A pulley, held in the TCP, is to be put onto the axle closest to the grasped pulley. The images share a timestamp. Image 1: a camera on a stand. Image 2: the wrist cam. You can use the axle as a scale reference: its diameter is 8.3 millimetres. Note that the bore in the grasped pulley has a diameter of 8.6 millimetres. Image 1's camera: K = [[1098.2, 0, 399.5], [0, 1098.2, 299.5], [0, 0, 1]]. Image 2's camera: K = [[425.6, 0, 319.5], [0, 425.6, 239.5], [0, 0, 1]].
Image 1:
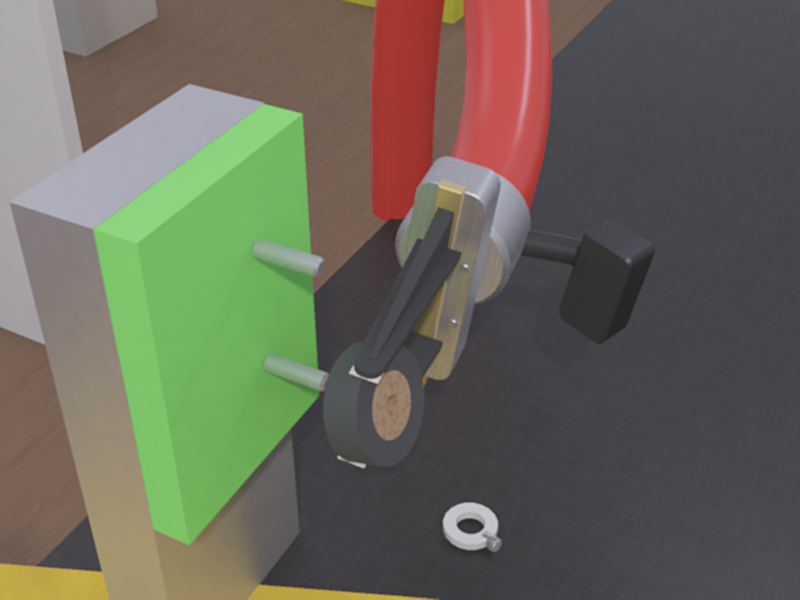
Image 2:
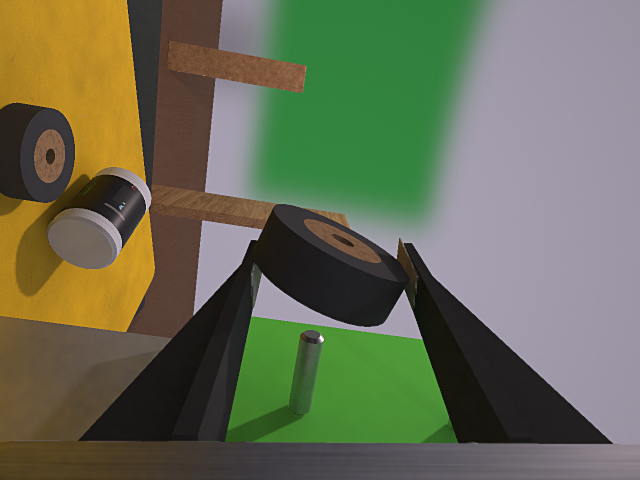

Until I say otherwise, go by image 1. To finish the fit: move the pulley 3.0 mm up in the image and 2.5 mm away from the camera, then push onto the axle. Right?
Not yet. Tilt the pulley's back end 11° down in the image and 13° away from the camera, pivoting on its leading end. Then make that move, and slide it straight on.

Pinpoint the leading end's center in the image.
(358, 401)

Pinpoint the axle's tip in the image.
(327, 383)

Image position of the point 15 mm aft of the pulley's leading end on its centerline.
(388, 404)

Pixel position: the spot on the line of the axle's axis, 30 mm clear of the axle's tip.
(389, 405)

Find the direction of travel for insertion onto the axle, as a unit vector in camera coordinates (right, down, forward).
[-0.89, -0.28, 0.37]

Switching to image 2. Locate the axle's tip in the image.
(312, 333)

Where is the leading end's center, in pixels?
(319, 283)

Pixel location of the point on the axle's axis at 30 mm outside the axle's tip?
(327, 252)

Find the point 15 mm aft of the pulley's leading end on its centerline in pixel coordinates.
(340, 245)

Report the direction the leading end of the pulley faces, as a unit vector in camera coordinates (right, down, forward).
[-0.45, 0.86, 0.23]

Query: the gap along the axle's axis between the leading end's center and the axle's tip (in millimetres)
17.4 mm

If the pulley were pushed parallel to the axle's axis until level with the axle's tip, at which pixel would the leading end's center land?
(311, 328)

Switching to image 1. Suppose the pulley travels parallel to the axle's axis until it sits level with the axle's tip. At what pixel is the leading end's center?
(322, 389)

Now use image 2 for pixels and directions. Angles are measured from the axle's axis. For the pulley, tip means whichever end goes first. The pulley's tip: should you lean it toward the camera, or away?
away

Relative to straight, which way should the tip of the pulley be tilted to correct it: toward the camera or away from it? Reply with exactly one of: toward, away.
away
